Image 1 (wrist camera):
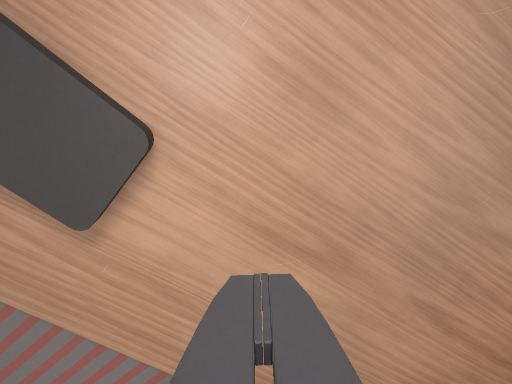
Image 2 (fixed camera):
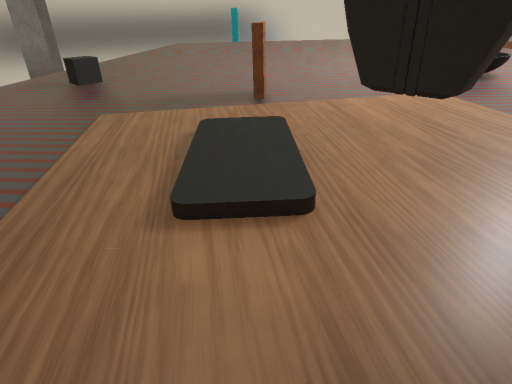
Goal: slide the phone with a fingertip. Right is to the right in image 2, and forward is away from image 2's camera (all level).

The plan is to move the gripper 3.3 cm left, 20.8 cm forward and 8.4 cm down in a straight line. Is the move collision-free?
No.
